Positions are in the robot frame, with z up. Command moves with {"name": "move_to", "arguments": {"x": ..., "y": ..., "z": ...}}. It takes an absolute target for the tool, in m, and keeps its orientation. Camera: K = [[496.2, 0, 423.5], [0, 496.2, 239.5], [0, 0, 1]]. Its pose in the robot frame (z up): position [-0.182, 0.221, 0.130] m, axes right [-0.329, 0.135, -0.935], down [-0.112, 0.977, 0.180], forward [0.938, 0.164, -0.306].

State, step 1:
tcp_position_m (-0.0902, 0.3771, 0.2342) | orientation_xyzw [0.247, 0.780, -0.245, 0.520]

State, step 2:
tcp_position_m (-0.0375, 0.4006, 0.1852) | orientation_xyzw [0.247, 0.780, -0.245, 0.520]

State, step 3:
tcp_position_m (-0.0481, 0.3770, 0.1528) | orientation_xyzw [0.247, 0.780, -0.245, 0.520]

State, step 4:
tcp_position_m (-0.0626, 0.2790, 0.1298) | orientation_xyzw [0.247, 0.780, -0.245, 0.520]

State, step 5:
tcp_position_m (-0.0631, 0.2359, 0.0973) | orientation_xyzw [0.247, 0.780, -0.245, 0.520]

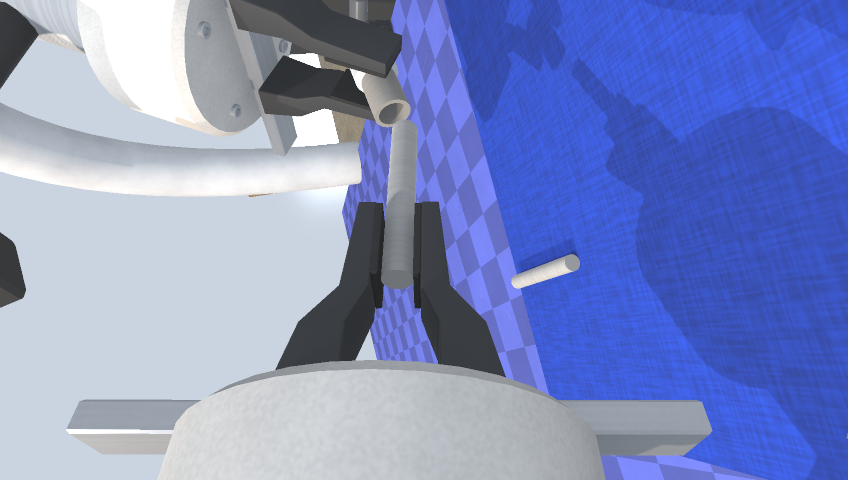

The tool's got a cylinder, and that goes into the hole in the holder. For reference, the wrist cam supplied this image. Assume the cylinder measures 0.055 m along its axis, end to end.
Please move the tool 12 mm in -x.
{"name": "move_to", "arguments": {"x": -0.0751, "y": 0.2359, "z": 0.0973}}
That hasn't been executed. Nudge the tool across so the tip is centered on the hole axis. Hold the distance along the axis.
{"name": "move_to", "arguments": {"x": -0.0590, "y": 0.2390, "z": 0.0965}}
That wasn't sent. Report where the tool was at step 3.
(-0.0481, 0.3770, 0.1528)
